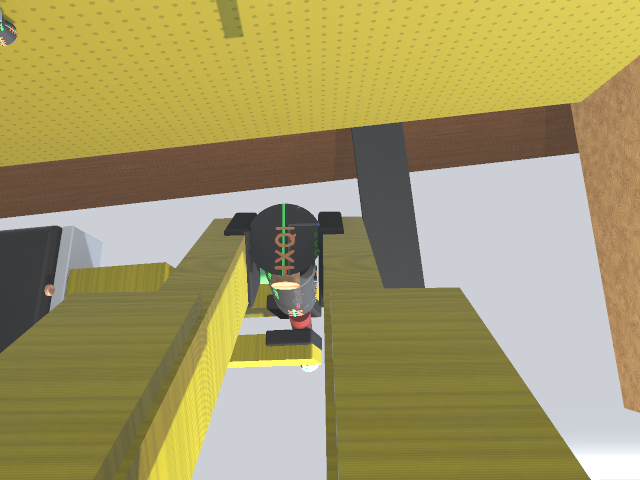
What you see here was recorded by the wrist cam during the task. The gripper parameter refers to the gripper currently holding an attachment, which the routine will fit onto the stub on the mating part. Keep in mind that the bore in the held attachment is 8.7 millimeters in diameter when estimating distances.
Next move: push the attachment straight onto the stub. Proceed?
Yes. It's lined up and straight, so guide it straight on.
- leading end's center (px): (295, 295)
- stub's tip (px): (298, 310)
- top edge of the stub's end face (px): (299, 299)
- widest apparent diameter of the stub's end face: 23 px
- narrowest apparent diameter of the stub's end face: 22 px
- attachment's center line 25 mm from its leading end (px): (291, 274)
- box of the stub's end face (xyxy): [287, 299, 310, 321]
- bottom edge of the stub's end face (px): (298, 322)
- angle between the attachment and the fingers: 35°
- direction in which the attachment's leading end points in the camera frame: [0.01, 0.34, 0.94]
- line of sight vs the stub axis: 13°
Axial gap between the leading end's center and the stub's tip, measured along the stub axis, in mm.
Unclear from nearly end-on: roughly 18 to 40 mm. A look from the side would help.
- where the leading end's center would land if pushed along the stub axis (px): (298, 311)
